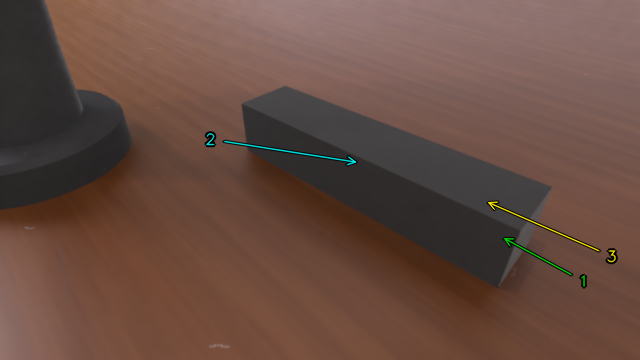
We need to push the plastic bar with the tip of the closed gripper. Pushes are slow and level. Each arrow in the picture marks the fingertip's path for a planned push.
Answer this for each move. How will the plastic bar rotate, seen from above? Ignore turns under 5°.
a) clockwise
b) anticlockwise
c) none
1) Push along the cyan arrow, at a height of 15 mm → a
